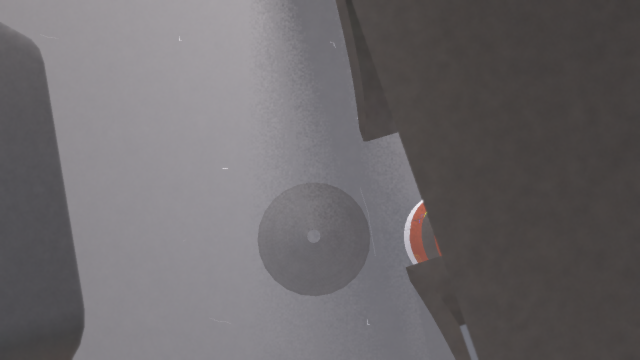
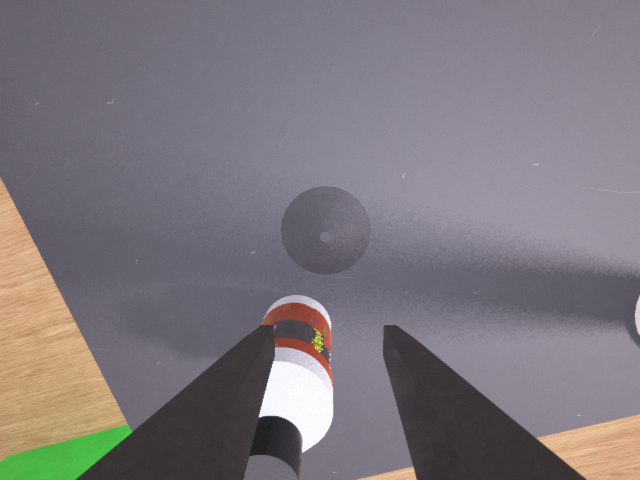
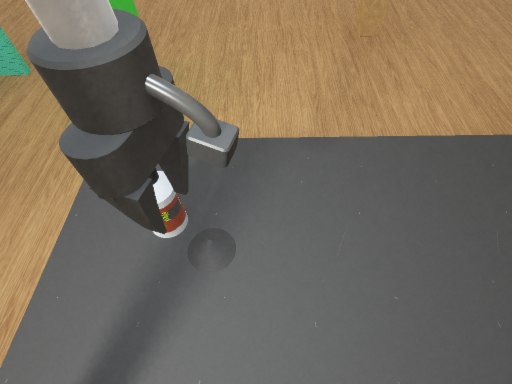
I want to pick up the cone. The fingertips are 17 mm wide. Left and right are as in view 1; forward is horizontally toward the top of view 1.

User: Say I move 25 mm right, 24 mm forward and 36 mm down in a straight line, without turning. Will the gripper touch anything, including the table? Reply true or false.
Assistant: true
